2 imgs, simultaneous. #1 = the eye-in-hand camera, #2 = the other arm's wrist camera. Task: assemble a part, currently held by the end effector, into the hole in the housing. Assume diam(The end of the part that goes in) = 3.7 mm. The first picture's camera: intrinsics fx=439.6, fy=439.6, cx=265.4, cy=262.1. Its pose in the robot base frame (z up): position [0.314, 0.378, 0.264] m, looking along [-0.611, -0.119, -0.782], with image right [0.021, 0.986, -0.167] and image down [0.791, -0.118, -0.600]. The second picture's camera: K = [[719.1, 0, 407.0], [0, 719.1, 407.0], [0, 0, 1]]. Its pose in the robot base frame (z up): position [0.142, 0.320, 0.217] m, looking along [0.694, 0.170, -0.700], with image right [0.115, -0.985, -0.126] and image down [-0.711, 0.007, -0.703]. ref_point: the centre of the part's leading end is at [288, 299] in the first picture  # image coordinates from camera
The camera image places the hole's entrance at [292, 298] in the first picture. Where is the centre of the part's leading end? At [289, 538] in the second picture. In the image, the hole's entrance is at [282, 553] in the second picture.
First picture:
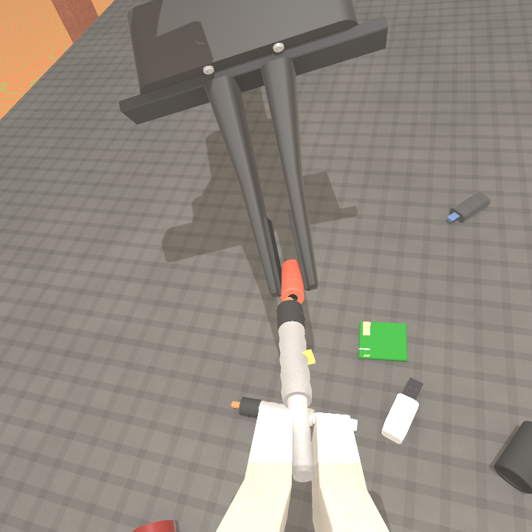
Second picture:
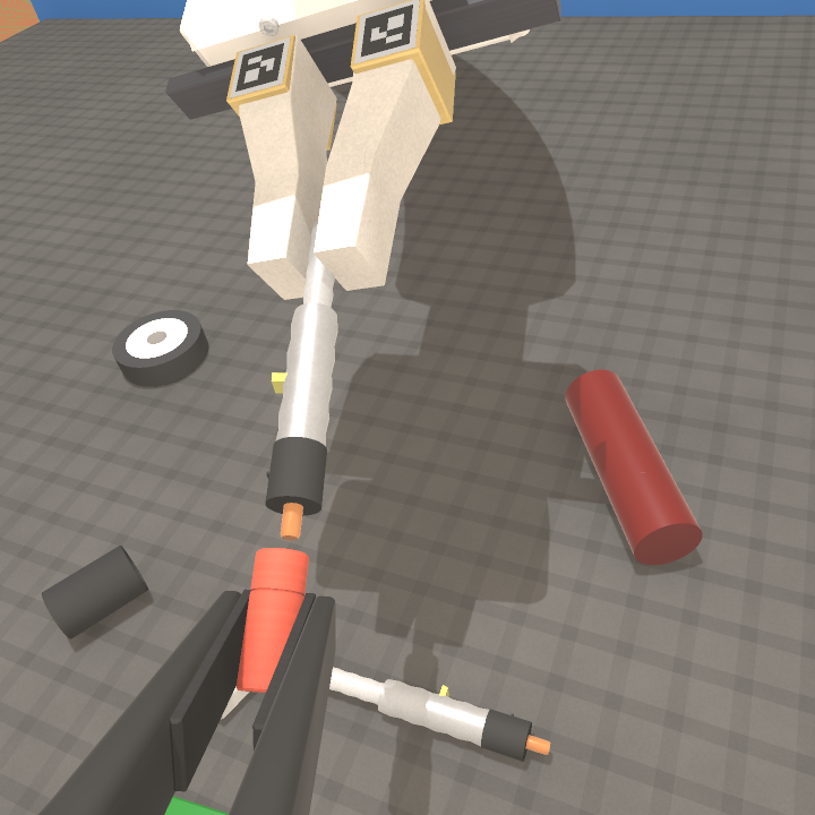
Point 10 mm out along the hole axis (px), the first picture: [293, 313]
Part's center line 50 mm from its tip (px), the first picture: [297, 400]
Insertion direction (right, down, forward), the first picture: [0.04, -0.53, 0.85]
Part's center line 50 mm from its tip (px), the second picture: [315, 316]
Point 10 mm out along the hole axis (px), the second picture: [289, 501]
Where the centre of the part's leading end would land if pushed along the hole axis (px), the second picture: [288, 551]
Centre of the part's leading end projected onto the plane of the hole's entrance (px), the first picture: [288, 296]
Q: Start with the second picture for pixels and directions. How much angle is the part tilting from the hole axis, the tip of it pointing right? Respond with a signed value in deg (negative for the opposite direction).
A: +1
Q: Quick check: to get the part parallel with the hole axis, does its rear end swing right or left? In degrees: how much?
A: Right, 1°
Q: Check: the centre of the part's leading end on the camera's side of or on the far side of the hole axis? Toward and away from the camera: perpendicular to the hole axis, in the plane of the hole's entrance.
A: Camera's side
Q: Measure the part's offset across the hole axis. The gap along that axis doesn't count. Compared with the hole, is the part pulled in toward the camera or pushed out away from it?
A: Pulled in
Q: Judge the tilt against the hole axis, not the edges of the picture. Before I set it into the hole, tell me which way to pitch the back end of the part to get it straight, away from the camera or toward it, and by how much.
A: Toward the camera by 5°
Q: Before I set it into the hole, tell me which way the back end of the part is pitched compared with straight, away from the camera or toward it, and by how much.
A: Away from the camera by 5°
